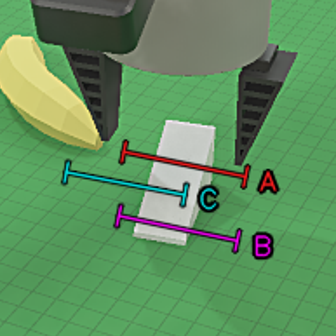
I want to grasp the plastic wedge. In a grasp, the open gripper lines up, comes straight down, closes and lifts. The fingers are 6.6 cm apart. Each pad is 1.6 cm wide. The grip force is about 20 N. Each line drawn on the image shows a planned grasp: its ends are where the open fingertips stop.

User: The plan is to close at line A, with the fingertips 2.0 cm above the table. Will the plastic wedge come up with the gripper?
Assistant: Yes
